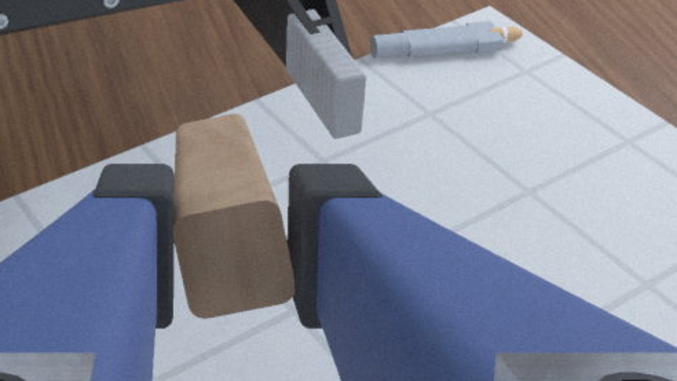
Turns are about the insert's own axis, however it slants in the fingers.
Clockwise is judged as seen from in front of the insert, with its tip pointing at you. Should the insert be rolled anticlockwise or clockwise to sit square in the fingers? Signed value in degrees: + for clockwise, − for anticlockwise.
-12
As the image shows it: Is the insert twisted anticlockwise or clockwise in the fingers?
anticlockwise
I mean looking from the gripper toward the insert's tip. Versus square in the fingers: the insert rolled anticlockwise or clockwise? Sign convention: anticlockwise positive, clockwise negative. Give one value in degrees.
12
